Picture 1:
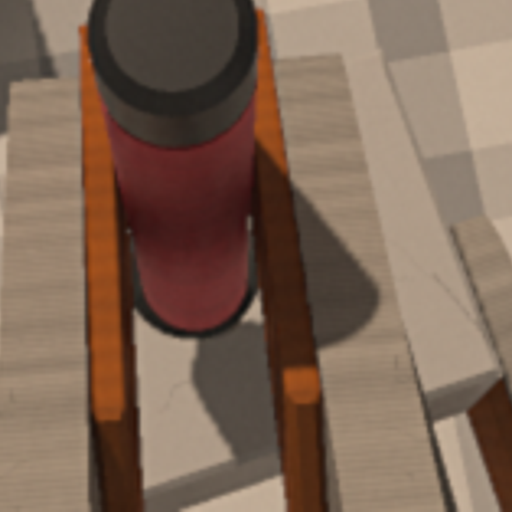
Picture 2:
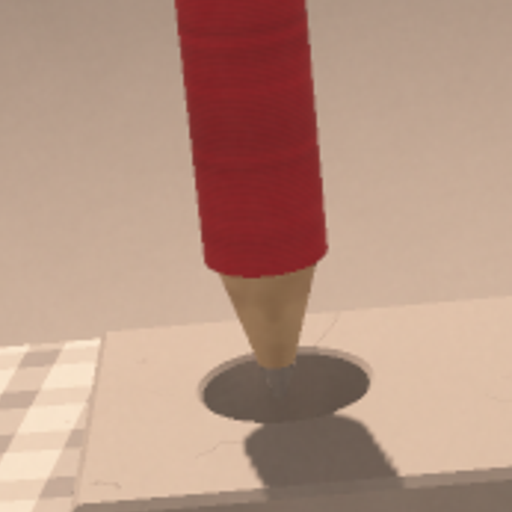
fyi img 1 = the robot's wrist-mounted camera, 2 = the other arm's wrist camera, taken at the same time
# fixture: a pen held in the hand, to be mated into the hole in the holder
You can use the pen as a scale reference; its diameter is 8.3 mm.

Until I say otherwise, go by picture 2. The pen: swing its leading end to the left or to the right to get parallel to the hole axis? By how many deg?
0°
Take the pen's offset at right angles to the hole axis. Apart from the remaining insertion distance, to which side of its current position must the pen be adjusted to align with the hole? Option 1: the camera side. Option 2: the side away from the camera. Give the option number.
2
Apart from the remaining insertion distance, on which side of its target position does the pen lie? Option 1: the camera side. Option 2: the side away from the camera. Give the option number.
1
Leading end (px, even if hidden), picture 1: (196,294)
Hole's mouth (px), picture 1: (191,267)
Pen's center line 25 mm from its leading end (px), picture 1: (191,244)
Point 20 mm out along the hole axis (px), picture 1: (187,225)
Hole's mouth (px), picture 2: (285,383)
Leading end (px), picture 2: (280,395)
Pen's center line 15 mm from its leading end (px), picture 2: (259,190)
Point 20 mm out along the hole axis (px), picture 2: (258,109)
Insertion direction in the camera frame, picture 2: [0.09, 0.92, 0.38]
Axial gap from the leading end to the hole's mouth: 0.2 mm
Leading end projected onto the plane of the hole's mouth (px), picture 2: (280,397)
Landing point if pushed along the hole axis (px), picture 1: (196,295)
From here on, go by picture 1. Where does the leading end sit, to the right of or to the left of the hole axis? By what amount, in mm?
0.3 mm right
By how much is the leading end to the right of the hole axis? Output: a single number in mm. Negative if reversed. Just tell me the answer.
0.3
